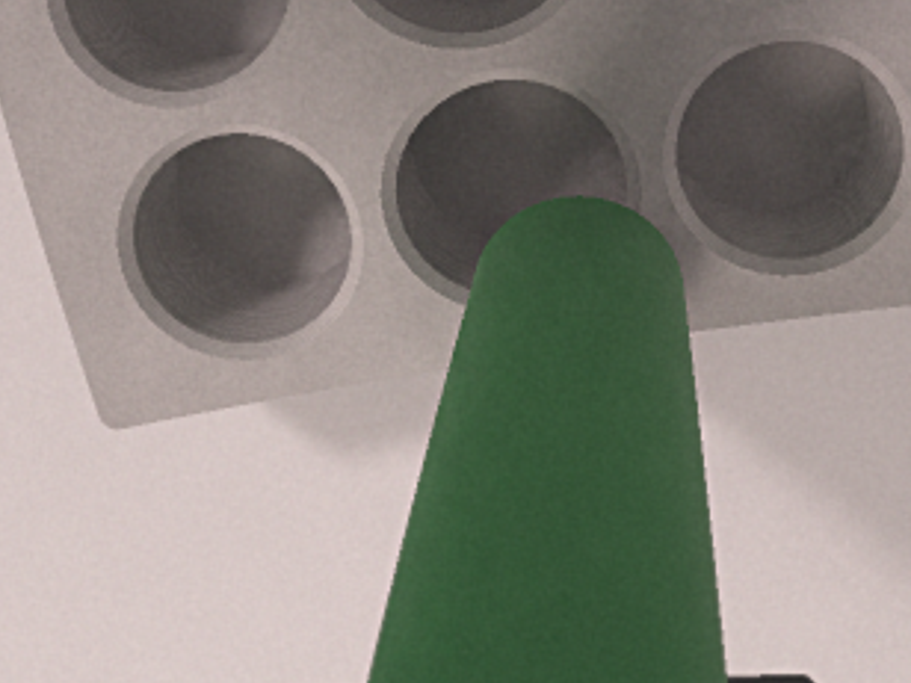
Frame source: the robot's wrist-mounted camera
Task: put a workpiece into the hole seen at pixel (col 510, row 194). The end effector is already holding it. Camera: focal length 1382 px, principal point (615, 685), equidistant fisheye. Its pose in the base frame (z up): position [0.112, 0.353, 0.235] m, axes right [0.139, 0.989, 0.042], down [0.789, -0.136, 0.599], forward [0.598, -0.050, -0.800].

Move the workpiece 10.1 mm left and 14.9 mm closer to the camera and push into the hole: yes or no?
No. Swing the workpiece's tail end 2.6° right, pivoting on its tip. Then make that move, and guide it straight in.

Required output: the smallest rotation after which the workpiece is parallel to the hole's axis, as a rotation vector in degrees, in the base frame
[-3, 0, 0]
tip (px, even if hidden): (578, 291)
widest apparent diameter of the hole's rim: 233 px
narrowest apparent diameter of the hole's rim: 218 px
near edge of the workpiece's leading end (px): (580, 205)
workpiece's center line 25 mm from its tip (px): (573, 356)
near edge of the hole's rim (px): (511, 82)
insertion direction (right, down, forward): [-0.04, -0.60, 0.80]
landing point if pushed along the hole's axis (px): (578, 289)
